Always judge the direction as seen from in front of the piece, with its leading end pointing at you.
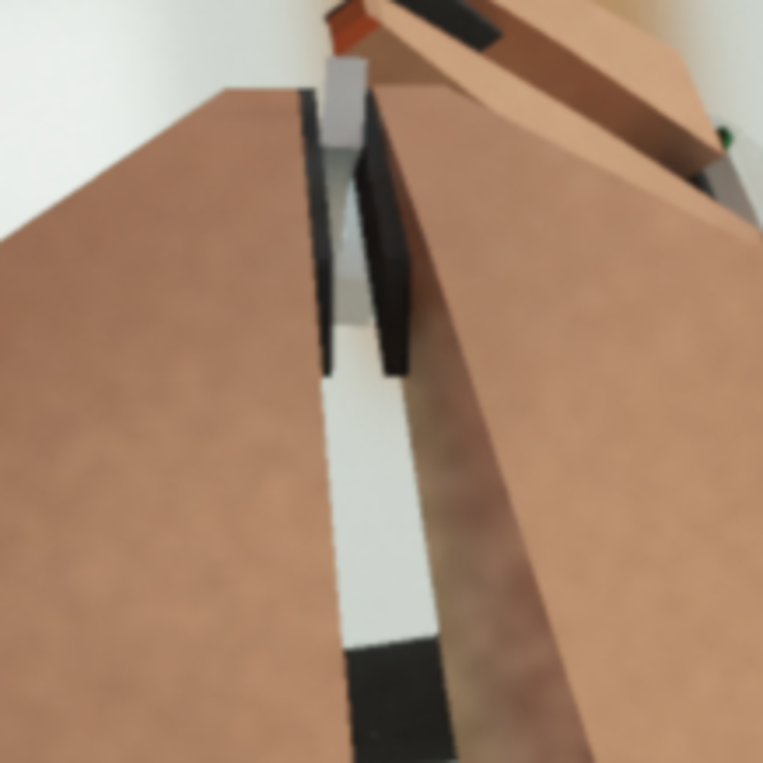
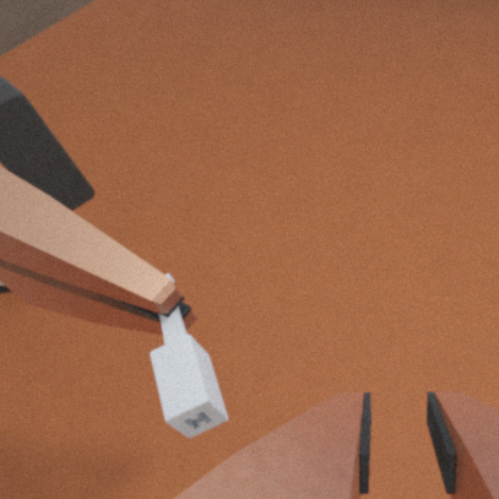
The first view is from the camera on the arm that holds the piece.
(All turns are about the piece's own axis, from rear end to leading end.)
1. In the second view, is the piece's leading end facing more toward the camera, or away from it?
toward
